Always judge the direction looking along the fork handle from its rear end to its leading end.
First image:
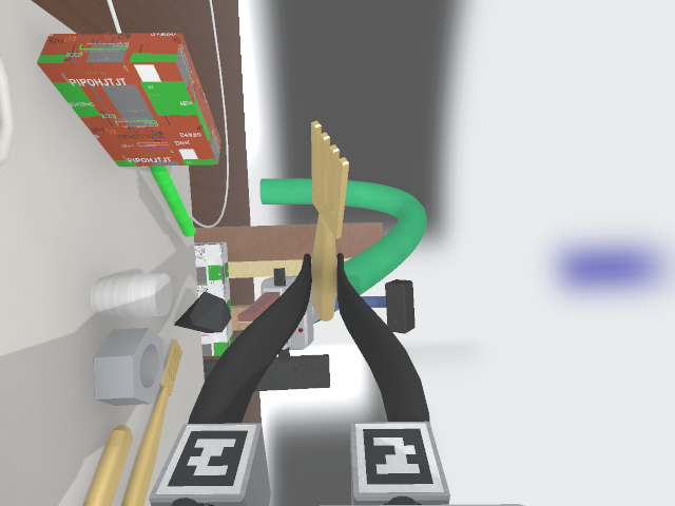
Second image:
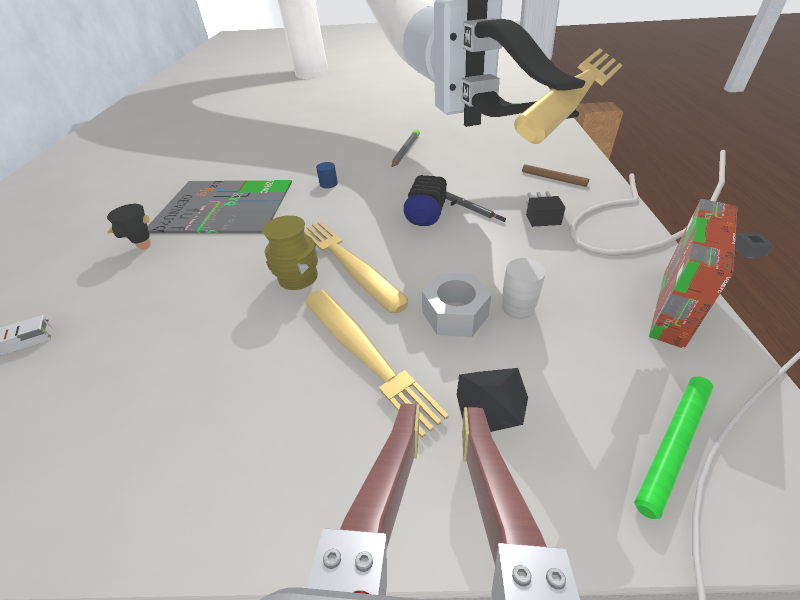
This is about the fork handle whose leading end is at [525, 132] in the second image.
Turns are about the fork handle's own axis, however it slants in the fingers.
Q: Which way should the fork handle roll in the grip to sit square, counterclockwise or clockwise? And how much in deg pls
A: Clockwise, 29°
